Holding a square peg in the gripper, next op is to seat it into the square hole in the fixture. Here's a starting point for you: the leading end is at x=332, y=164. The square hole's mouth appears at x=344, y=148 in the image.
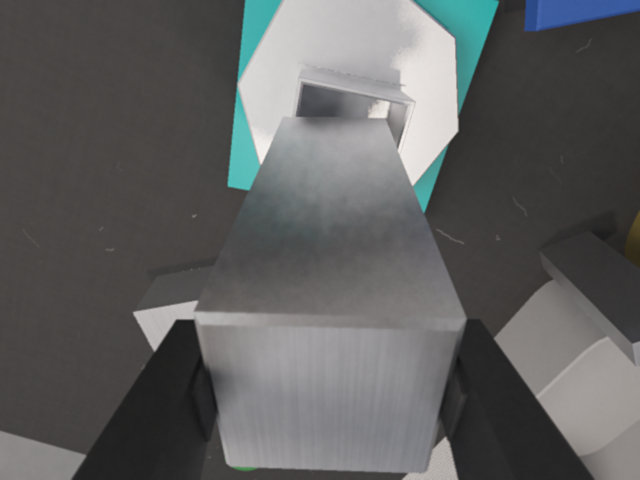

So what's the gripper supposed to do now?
Swing the square peg's tail end 3° right and 3° towards the camera, pivoting on its leading end. Turn it 11° clockwise, as seen from its tail end. Move the square peg 5.7 mm right and 4.3 mm towards the camera. Then slide it straight in.
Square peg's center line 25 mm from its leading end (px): x=332, y=189
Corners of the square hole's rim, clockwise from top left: x=303, y=84, x=408, y=106, x=380, y=203, x=286, y=186
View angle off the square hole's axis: 15°
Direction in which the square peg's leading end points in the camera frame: [0.04, -0.52, 0.85]
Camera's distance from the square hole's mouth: 16.6 cm
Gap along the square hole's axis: 5.5 mm
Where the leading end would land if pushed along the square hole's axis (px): x=332, y=160
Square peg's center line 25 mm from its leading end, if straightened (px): x=334, y=186
